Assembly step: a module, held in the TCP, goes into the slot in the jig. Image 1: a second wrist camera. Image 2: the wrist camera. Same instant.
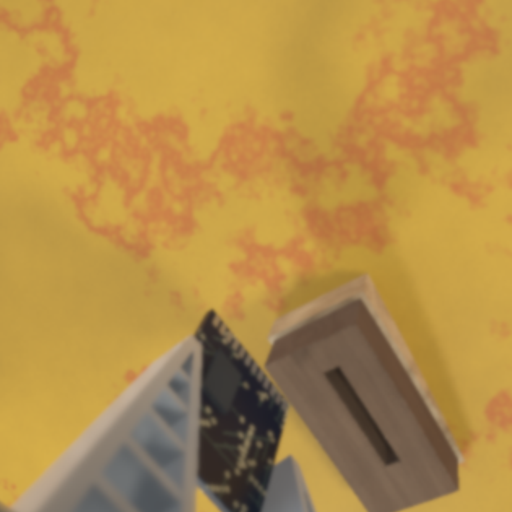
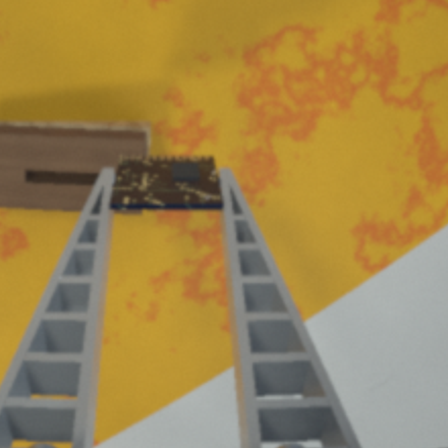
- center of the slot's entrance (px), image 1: (363,419)
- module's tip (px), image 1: (249,359)
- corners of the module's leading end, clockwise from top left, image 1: (206,311), (212,307), (290,404), (283,407)
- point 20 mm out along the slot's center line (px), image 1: (353,479)
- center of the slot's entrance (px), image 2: (71,178)
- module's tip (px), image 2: (167,158)
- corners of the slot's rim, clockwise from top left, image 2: (25,170), (119,174), (118,187), (25,182)
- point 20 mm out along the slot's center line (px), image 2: (61,198)
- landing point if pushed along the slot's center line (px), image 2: (167,151)
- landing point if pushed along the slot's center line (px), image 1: (258,337)

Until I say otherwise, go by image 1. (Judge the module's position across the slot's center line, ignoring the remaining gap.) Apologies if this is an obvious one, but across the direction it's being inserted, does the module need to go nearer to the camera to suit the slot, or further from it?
further

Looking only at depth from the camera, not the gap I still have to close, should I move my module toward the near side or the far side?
Toward the far side.

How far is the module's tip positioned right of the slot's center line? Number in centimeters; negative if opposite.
-2.6

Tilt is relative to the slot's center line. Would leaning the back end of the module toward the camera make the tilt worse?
Yes

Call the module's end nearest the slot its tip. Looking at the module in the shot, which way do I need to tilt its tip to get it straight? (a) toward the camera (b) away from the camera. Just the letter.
a

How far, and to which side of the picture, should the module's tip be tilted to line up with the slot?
2° to the right

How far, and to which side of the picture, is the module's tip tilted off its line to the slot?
2° to the left

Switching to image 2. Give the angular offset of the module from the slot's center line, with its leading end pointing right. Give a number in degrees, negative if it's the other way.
0

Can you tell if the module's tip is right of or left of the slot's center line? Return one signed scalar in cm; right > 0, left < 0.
2.8

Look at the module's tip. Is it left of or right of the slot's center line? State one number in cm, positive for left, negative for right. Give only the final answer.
-2.8
